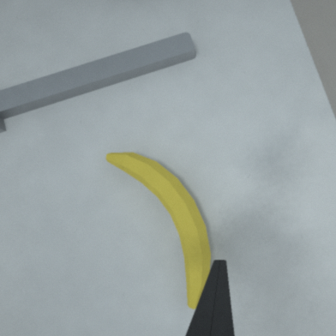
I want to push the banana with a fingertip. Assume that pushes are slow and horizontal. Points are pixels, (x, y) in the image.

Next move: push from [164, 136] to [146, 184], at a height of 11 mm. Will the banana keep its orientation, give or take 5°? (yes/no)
no
